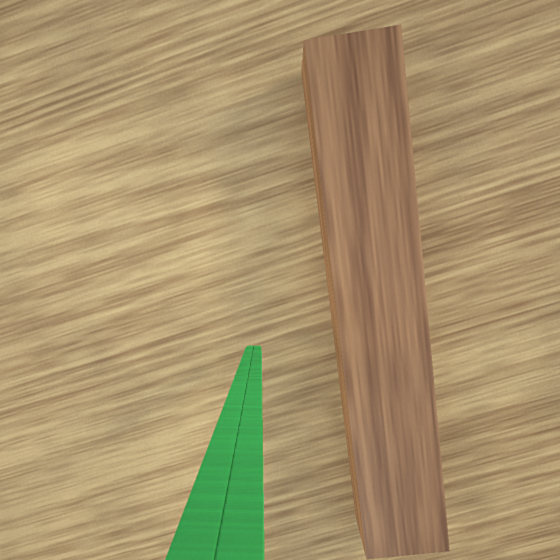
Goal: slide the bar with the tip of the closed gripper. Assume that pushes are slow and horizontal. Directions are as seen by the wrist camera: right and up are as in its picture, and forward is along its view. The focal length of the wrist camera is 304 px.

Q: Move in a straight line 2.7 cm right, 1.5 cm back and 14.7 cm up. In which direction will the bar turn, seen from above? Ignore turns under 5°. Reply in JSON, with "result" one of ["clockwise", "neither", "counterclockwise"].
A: {"result": "neither"}
